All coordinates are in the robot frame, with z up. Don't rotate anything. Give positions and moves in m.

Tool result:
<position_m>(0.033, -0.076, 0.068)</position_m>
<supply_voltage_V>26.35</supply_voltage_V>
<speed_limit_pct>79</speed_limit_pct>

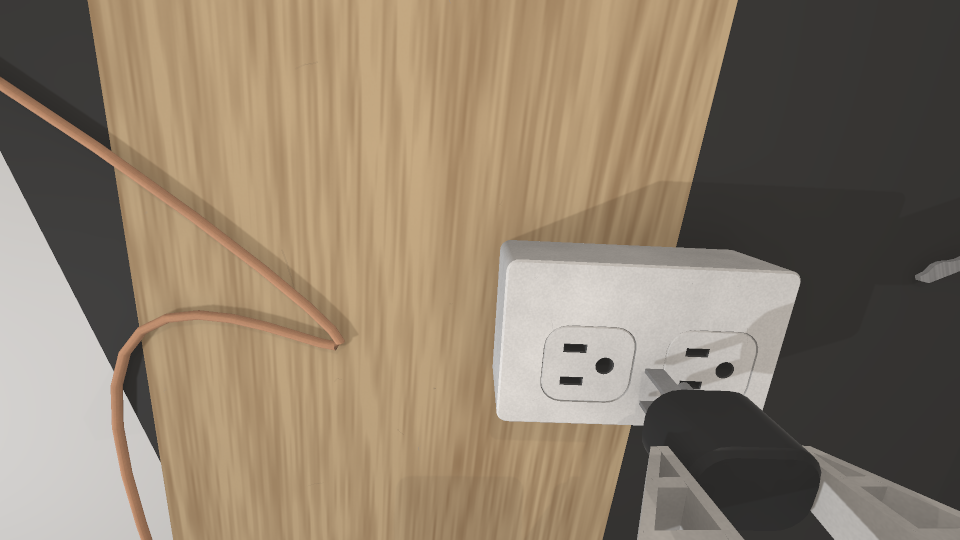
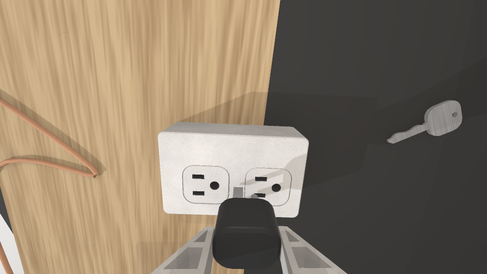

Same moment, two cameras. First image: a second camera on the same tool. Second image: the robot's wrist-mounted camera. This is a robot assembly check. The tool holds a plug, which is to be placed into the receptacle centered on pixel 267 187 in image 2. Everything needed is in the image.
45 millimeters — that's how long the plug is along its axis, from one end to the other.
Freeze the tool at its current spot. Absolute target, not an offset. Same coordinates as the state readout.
(0.033, -0.076, 0.068)

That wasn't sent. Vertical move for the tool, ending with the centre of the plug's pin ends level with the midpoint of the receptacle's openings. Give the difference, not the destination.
(0.000, 0.000, -0.002)
